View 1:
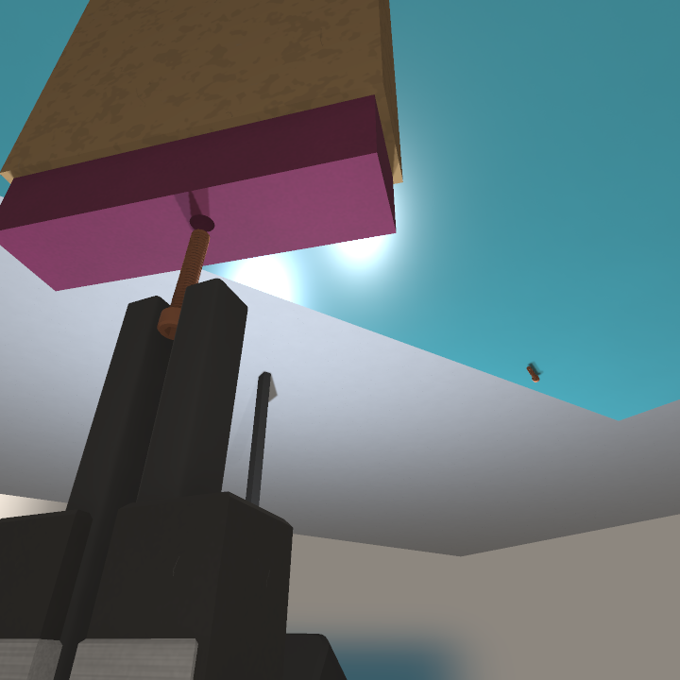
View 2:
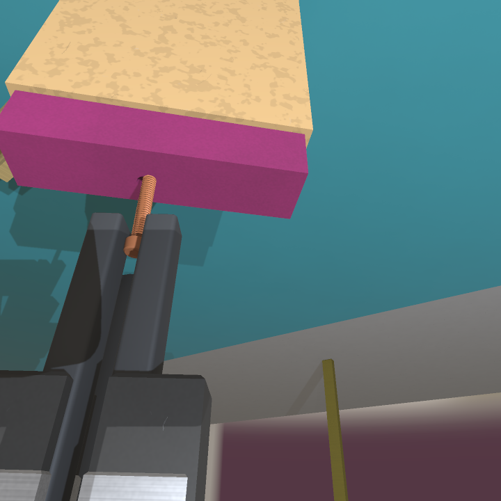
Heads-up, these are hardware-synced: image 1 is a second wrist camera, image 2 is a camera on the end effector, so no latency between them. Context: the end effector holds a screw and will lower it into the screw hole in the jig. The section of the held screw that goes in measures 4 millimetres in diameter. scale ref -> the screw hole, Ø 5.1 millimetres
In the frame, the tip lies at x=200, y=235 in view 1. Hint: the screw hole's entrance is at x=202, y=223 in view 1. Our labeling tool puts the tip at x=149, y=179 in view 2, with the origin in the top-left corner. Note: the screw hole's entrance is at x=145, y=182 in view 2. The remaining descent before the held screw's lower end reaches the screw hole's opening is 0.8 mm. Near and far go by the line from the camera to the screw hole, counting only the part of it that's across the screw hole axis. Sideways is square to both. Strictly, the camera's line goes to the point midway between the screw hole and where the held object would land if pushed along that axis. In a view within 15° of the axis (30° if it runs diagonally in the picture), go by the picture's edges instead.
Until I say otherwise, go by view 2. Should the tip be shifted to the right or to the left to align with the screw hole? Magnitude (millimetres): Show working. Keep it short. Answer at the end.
Tip at x=149, y=179, screw hole at x=145, y=182
Gap along the axis ≈ 0.8 mm
Pushed straight in, it lands at x=150, y=177
Its miss has a component of 3.1 px to the right
Scale that way ≈ 3.54 px/mm
Offset = 3.1 / 3.54 = 0.9 mm
Final answer: 0.9 mm left
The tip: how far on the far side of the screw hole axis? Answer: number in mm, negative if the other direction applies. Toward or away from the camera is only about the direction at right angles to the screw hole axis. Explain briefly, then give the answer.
View 2: tip at x=149, y=179, screw hole at x=145, y=182
View 1: tip at x=200, y=235, screw hole at x=202, y=223
Let g be the gap along the axis, d the offset away from view 2's camera, and s the offset to the right in view 2
s ≈ 0.9 mm
In view 2 it looks -1.2 mm out along the axis: 0.74 g + 0.67 d = -1.2
In view 1 it looks 2.5 mm out along the axis: 0.74 g - 0.62 d + 0.26 s = 2.5
Solving: g = 0.8 mm, d = -2.7 mm
Final answer: -2.7
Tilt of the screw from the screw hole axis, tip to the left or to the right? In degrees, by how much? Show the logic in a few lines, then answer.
Tip at x=149, y=179
20 mm back along its center line: x=138, y=236
If it were straight, that would be at x=136, y=234
The difference has a component of 2.6 px to the right
At about 3.95 px/mm, that's 2.6 / 3.95 = 0.7 mm
Its rear end leans asin(0.7 / 20) = 2° that way, so its tip points to the left
Final answer: 2° left
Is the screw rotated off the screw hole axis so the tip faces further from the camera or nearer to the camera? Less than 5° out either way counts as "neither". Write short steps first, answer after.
If it were straight, the screw would be seen about 47° from end-on
It's seen about 50° from end-on
Its rear end leans 50 - 47 = 3° further from the camera, so its tip points nearer to the camera
Final answer: neither
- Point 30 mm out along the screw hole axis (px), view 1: x=176, y=347
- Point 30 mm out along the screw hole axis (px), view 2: x=124, y=268
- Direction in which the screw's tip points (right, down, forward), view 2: [0.01, -0.86, 0.51]
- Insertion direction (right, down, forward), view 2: [0.02, -0.82, 0.57]
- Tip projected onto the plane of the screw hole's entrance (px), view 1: x=201, y=232
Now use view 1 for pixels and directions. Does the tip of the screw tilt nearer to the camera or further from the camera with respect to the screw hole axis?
Further
